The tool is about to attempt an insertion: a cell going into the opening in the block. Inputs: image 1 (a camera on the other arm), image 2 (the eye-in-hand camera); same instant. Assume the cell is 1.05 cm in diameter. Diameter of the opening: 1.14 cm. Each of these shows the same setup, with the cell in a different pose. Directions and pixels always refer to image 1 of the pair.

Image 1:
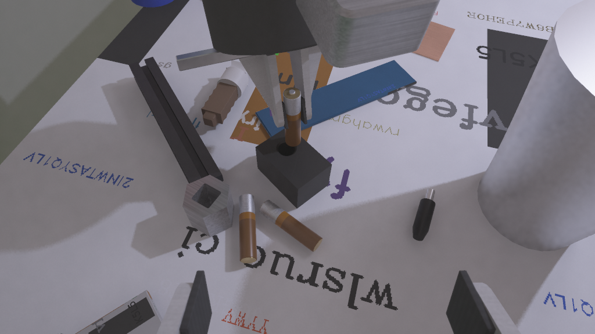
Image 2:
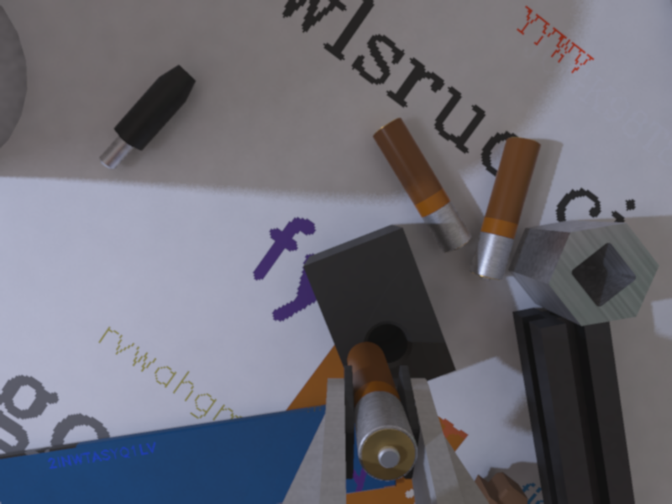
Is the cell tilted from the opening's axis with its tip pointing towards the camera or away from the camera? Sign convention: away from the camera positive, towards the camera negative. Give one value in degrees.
-1
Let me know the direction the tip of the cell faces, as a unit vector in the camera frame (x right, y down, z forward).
[0.00, 0.58, 0.82]

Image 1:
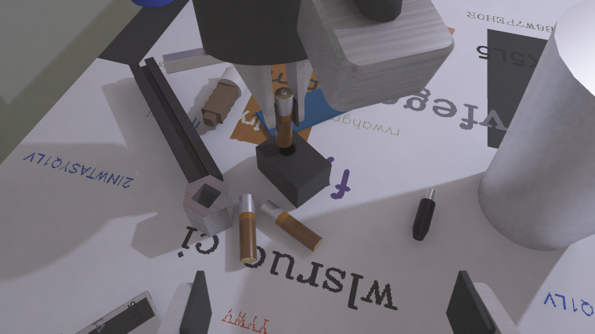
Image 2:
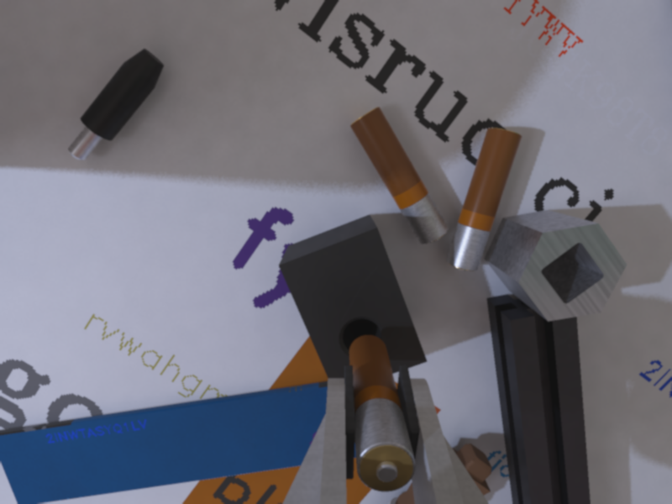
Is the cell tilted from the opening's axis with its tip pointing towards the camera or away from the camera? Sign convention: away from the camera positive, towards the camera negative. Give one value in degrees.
0
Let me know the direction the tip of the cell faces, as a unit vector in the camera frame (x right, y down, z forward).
[-0.03, 0.57, 0.82]

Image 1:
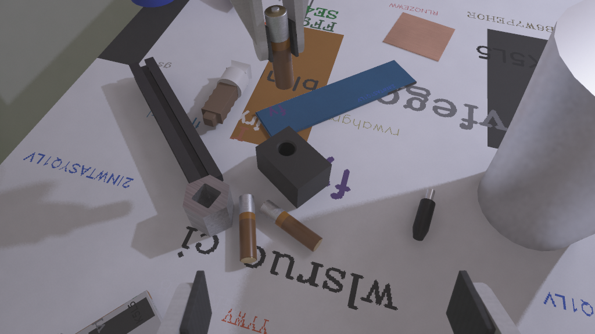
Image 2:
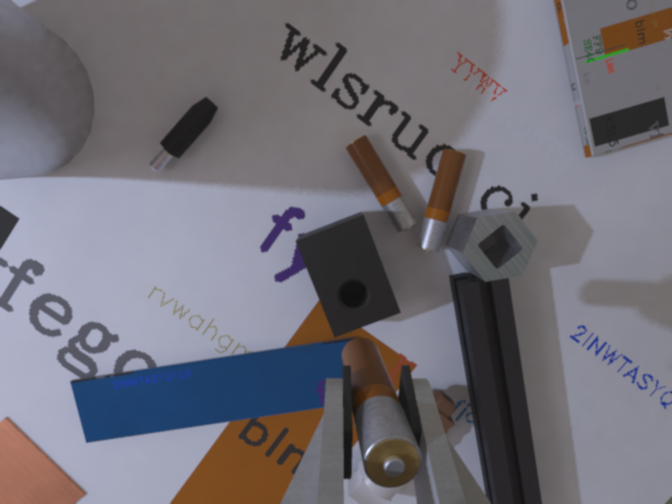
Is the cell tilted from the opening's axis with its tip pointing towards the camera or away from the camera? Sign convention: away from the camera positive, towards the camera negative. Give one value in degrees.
-2
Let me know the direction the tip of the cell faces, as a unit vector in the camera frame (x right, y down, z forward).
[0.07, 0.59, 0.81]
